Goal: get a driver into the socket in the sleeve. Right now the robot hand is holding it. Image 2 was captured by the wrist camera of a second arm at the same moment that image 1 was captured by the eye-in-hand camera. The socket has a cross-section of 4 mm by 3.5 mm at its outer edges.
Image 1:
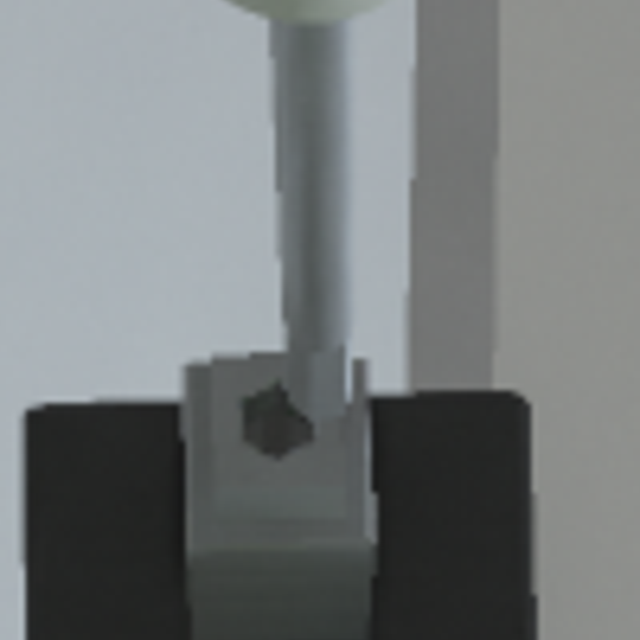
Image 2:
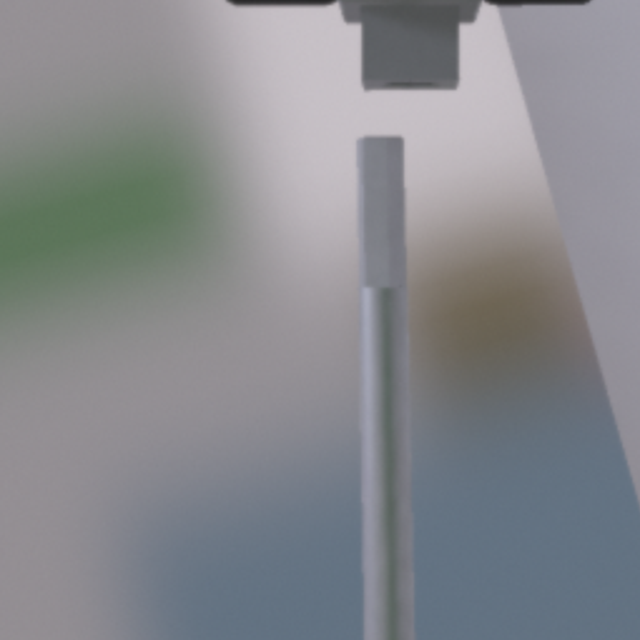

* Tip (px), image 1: [320, 393]
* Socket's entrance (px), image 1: [277, 419]
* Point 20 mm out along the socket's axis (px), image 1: [277, 269]
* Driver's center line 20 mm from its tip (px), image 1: [316, 236]
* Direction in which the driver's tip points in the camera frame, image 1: [-0.01, 0.42, 0.91]
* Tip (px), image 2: [379, 137]
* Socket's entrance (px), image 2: [410, 85]
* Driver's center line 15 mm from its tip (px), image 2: [384, 362]
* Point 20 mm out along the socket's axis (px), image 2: [411, 385]
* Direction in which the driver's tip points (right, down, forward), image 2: [-0.02, -0.99, 0.10]
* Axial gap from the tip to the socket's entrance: 0.0035 m
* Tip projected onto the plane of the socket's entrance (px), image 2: [379, 85]
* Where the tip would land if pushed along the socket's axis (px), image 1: [319, 417]
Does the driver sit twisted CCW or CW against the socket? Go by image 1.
It sits twisted 16° CW.
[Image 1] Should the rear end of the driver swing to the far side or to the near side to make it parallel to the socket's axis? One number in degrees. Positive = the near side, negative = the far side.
0
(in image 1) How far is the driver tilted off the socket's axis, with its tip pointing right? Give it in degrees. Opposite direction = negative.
1
